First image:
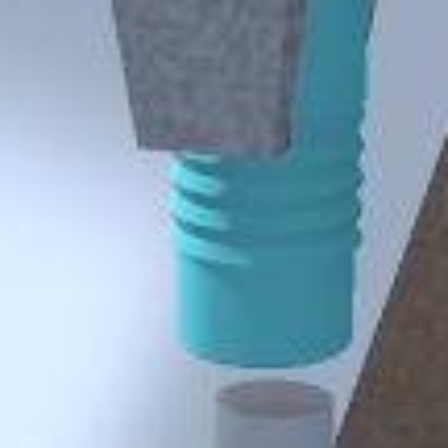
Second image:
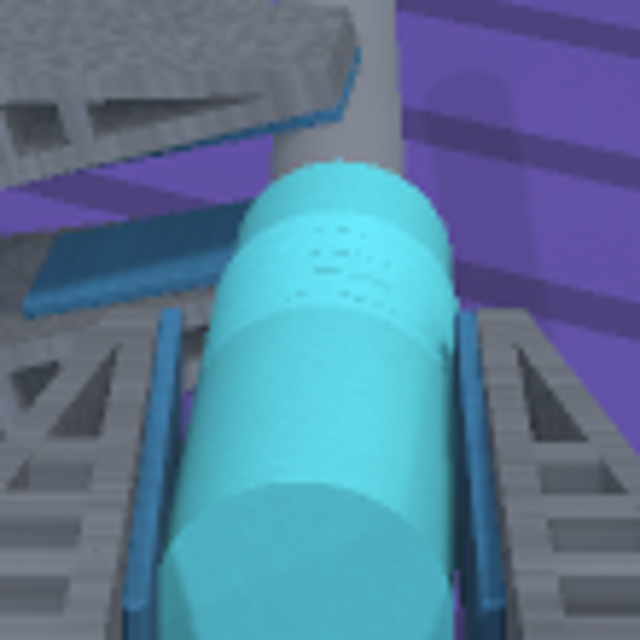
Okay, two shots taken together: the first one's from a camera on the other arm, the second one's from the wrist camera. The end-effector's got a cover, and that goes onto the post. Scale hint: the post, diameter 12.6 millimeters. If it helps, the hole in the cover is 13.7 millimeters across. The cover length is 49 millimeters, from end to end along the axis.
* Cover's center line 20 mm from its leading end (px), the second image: [329, 383]
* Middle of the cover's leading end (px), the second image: [343, 258]
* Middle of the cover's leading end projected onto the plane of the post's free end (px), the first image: [262, 395]
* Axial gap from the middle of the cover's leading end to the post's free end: 6.2 mm
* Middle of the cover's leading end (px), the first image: [264, 337]
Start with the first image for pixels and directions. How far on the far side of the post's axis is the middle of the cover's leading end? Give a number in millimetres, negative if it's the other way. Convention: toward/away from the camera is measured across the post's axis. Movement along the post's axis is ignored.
+0.8
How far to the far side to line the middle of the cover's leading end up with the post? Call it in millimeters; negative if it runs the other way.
-0.8
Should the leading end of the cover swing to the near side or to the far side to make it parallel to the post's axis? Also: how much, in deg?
Near side, 3 degrees
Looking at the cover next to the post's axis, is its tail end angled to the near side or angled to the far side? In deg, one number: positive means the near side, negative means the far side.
+3
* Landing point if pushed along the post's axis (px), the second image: [343, 224]
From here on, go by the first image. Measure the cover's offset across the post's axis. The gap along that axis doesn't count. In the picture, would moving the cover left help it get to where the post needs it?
No
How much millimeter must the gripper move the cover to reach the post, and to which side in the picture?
1.3 mm to the right
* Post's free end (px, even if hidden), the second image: [337, 239]
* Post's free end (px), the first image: [274, 398]
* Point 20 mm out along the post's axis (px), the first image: [280, 211]
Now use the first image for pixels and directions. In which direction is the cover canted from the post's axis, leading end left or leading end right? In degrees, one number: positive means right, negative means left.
+1
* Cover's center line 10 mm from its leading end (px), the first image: [265, 245]
